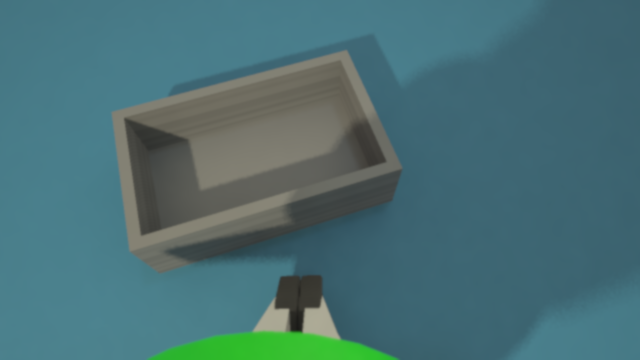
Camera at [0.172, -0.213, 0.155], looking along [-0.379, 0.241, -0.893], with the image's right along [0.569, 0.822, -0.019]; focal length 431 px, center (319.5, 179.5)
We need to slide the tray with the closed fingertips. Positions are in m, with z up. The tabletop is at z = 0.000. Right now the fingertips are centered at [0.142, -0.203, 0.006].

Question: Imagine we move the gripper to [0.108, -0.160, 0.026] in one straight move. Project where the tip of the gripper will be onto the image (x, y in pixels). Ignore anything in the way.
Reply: [347, 133]

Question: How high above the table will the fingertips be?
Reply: 0.026 m

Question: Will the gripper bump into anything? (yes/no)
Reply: yes
